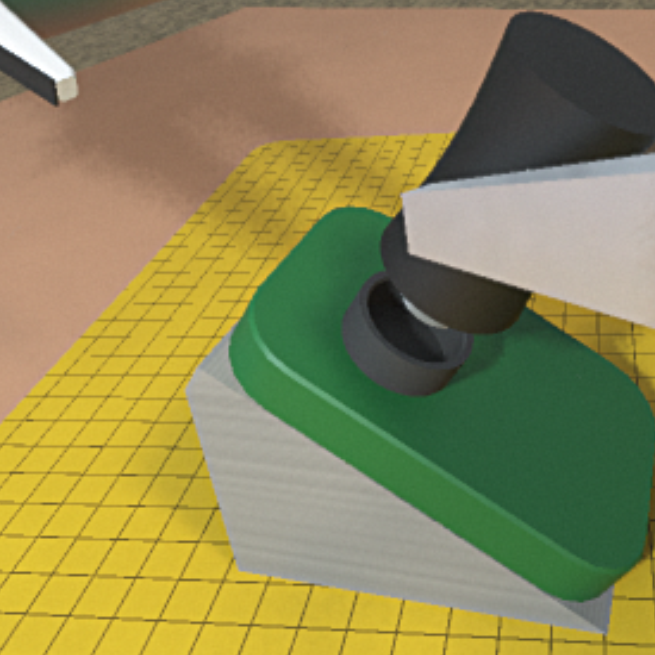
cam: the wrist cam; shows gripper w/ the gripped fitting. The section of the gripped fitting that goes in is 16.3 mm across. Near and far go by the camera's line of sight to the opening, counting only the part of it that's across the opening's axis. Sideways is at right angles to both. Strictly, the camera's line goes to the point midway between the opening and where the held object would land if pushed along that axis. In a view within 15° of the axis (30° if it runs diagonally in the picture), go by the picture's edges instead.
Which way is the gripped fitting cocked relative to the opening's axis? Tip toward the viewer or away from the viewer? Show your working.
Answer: If it were straight, the gripped fitting would be seen about 52° from end-on
It's seen about 50° from end-on
Its tail end leans 52 - 50 = 2° toward the viewer, so its tip points away from the viewer
Answer: Away

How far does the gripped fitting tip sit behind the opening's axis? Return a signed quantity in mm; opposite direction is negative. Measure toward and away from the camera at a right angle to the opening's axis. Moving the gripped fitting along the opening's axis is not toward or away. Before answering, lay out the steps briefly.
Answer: Tip at [432, 300], opening at [418, 317]
Gap along the axis ≈ 8.1 mm
Pushed straight in, it lands at [408, 334]
Its miss has a component of 18.8 px toward the viewer
Scale that way ≈ 4.07 px/mm
Offset = 18.8 / 4.07 = 4.6 mm
Answer: -4.6

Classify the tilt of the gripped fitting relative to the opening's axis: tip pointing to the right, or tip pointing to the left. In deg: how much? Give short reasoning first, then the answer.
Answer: Tip at [432, 300]
30 mm back along its center line: [532, 156]
If it were straight, that would be at [537, 154]
The difference has a component of 3.2 px to the left
At about 7.53 px/mm, that's 3.2 / 7.53 = 0.4 mm
Its tail end leans asin(0.4 / 30) = 1° that way, so its tip points to the right
Answer: 1° right

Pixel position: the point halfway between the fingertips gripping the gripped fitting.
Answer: [475, 195]

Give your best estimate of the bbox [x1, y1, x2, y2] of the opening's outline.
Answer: [369, 277, 464, 360]

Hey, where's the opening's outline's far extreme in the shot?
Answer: [436, 291]

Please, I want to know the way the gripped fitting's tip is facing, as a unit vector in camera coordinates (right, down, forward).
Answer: [-0.46, 0.70, 0.54]

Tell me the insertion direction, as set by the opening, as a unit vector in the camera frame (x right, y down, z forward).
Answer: [-0.48, 0.71, 0.51]

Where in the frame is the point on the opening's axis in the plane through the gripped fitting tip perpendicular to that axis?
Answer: [441, 284]

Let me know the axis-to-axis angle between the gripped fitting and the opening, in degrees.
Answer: 3
